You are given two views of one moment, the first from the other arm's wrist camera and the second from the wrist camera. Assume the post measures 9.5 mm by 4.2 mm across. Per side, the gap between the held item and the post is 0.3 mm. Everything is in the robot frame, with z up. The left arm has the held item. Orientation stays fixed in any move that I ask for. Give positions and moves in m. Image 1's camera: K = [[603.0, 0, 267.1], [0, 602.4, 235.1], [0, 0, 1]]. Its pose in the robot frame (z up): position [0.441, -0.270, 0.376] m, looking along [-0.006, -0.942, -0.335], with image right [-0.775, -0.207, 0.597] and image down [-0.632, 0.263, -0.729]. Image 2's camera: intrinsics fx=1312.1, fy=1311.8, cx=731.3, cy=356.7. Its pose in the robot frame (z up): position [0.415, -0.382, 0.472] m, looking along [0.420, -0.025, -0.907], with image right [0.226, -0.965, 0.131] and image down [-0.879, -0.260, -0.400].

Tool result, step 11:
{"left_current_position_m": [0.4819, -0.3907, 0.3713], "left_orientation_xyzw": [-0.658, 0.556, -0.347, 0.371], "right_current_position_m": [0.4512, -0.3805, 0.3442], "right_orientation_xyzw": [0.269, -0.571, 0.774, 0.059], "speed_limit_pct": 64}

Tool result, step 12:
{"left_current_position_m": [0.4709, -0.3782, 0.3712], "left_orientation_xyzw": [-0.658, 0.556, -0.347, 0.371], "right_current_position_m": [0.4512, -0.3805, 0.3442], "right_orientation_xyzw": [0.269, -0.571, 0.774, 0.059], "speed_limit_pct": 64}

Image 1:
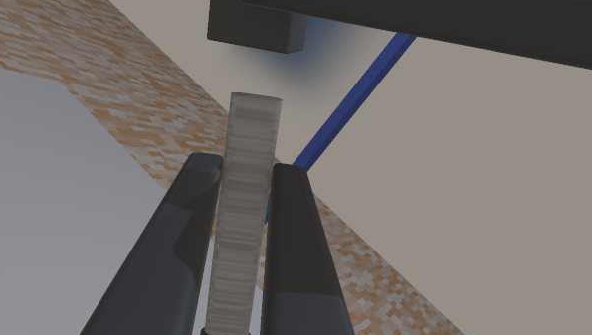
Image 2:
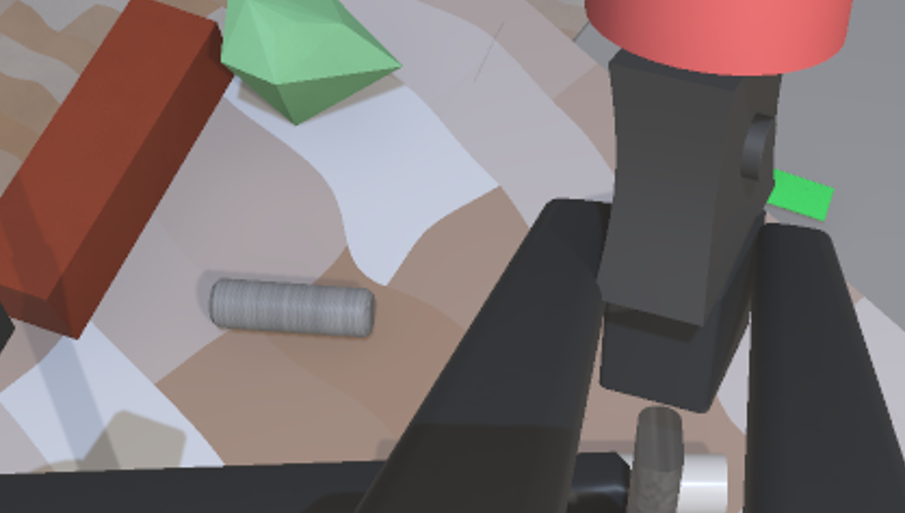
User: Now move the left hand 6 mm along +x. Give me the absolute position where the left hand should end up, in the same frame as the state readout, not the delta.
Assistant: [0.4769, -0.3782, 0.3712]

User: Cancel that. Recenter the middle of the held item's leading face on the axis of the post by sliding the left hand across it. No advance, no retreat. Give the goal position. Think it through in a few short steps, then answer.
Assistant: Now at [0.4709, -0.3782, 0.3712]
Move by [-0.0013, 0.0003, 0.0007]
x: 0.4709 - 0.0013 = 0.4696
y: -0.3782 + 0.0003 = -0.3779
z: 0.3712 + 0.0007 = 0.3719
=> [0.4696, -0.3779, 0.3719]

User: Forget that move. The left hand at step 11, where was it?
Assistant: [0.4819, -0.3907, 0.3713]

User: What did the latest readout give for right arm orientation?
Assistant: [0.269, -0.571, 0.774, 0.059]
